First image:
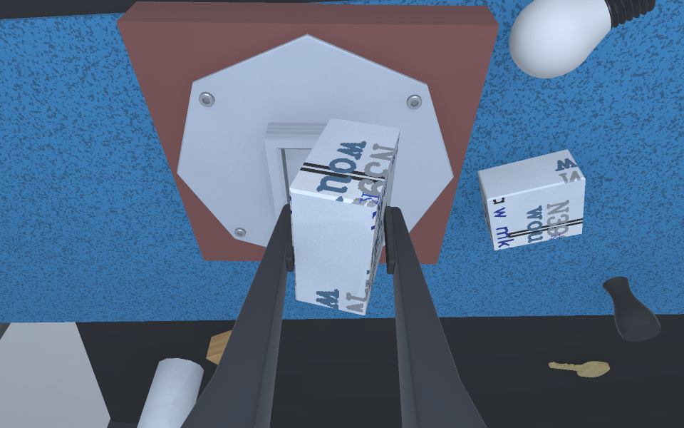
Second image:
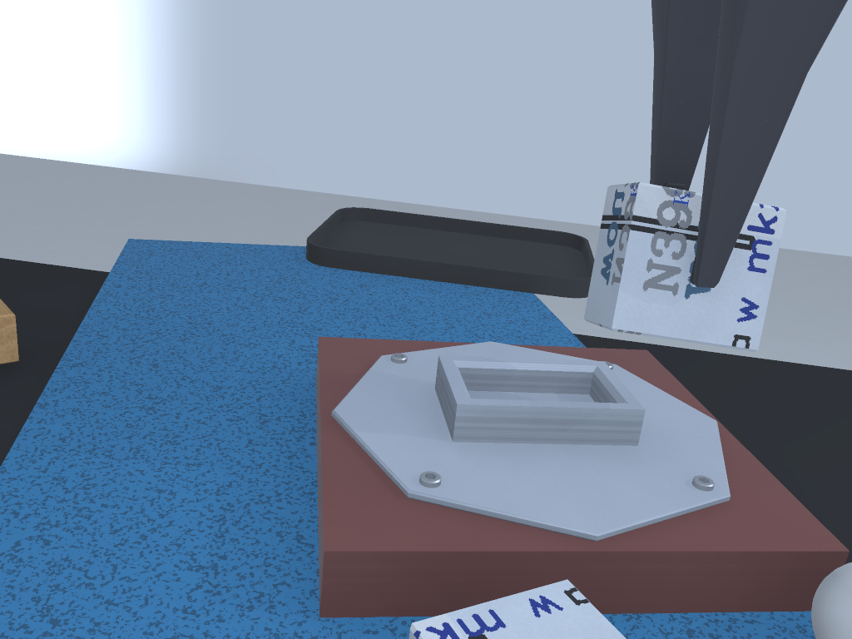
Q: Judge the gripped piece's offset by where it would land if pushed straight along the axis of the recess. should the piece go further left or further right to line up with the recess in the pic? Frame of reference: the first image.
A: further left

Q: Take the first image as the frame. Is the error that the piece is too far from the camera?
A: No

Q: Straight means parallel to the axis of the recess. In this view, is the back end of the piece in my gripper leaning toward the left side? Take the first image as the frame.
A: Yes

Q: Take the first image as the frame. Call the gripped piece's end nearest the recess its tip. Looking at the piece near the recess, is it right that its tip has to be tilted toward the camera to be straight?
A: Yes

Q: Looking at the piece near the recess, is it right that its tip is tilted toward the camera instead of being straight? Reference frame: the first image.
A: No
